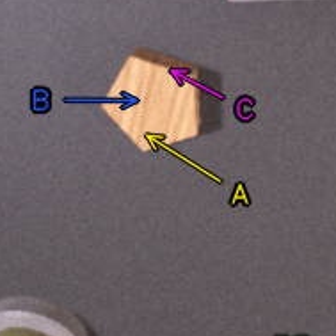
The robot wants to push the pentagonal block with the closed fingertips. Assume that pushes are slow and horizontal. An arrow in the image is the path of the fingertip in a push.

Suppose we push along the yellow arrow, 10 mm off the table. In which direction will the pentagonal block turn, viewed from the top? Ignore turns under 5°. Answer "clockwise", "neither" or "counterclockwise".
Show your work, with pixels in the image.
The push goes from (220, 181) to (147, 135).
In the image, it goes mostly left.
The center of mass is at (156, 100).
The push's line passes below the center of mass.
Pushing left, below the center of mass, turns it clockwise.
Answer: clockwise
